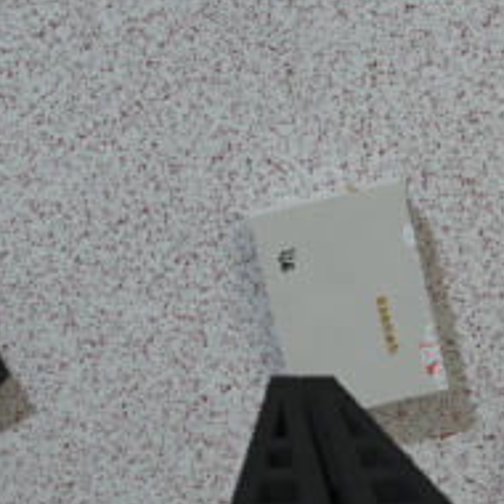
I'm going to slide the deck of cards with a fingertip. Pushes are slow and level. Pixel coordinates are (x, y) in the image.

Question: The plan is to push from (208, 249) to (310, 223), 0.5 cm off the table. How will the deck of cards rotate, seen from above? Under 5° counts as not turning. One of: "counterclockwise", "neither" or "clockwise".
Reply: clockwise
